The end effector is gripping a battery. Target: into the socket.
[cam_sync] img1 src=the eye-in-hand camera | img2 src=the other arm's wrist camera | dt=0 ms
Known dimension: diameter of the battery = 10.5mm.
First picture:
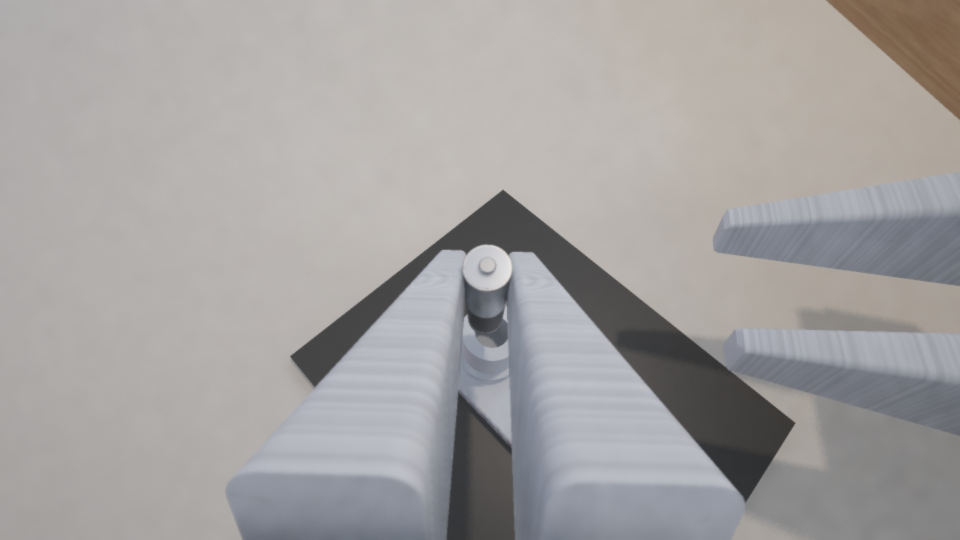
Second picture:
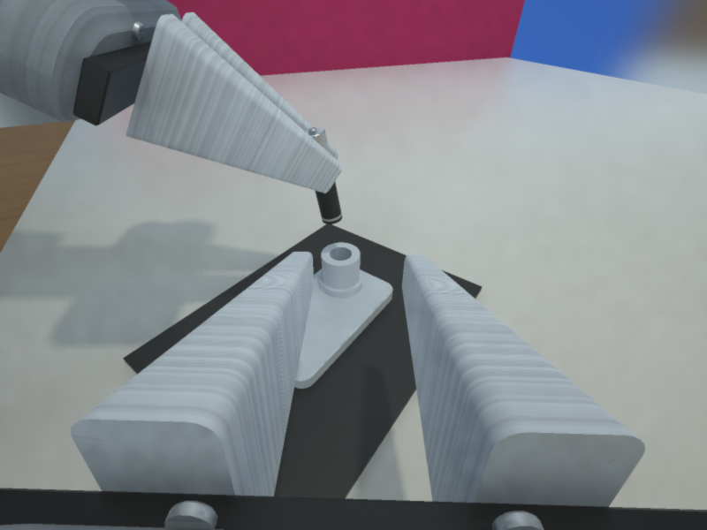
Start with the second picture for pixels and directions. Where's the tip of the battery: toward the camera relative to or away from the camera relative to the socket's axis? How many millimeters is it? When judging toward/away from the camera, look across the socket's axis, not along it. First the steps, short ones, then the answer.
The second picture: lower end at (332, 219), socket at (340, 253)
The first picture: lower end at (485, 317), socket at (492, 331)
Let g be the gap along the axis, d the offset away from the second picture's camera, and s the offset to the right in the second picture
s ≈ -3.8 mm
In the second picture it looks 17.7 mm out along the axis: 0.8 g + 0.6 d + 0.01 s = 17.7
In the first picture it looks -2.6 mm across the axis (right is positive): -1.0 d - 0.04 s = -2.6
Solving: g = 20.1 mm, d = 2.8 mm
So: Away, 2.8 mm
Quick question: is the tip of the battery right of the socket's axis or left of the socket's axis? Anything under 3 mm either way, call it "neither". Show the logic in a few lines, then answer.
Lower end at (332, 219), socket at (340, 253)
Gap along the axis ≈ 20.1 mm
Pushed straight in, it lands at (333, 250)
Its miss has a component of 6.9 px left
Scale that way ≈ 1.83 px/mm
Offset = 6.9 / 1.83 = 3.8 mm
So: Left
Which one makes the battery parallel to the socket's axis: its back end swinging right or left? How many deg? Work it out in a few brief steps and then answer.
Lower end at (332, 219)
30 mm back along its center line: (319, 162)
If it were straight, that would be at (330, 162)
The difference has a component of 10.2 px left
At about 2.2 px/mm, that's 10.2 / 2.2 = 4.6 mm
Its back end leans asin(4.6 / 30) = 9° that way, so its lower end points right
So: Right, 9 degrees
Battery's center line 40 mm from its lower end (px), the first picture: (487, 273)
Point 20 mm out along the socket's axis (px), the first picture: (495, 307)
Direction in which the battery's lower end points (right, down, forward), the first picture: [-0.01, 0.34, 0.94]
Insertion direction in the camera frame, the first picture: [-0.03, 0.48, 0.88]
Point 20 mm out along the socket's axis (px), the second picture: (339, 222)
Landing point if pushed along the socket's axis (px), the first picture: (483, 340)
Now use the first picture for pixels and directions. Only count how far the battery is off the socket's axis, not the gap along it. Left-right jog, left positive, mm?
-2.7 mm
